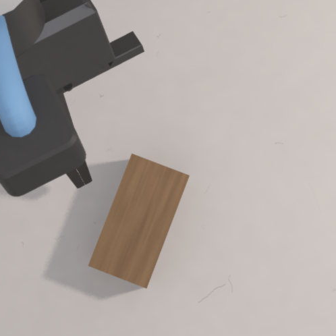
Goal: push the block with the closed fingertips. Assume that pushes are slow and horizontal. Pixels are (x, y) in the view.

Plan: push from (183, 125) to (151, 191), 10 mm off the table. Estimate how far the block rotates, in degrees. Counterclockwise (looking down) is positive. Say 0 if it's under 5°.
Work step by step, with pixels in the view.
In the view, it goes mostly down.
The center of mass is at (139, 221).
The push's line passes through the center of mass.
Pushing down, through the center of mass, slides it with almost no turn.
Answer: 0
